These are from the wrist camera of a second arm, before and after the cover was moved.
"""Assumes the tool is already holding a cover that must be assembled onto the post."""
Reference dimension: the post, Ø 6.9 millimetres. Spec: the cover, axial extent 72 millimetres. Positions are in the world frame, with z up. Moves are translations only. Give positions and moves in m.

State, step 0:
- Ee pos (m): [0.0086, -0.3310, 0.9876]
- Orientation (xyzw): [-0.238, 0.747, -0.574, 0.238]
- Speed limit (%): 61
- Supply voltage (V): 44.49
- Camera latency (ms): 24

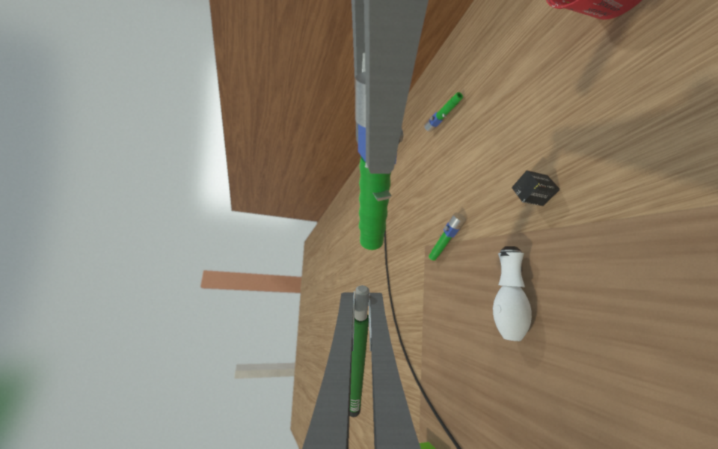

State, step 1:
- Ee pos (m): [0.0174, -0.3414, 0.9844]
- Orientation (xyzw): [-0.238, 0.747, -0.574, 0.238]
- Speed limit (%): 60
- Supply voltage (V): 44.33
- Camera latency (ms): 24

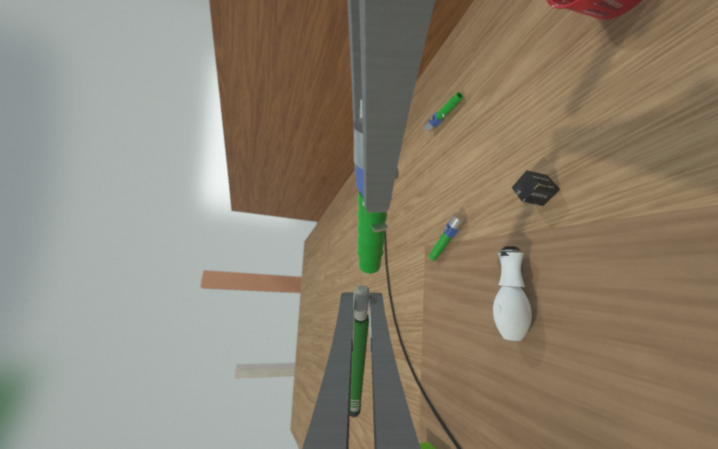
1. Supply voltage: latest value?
44.33 V
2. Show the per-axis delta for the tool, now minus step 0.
[0.0088, -0.0104, -0.0032]
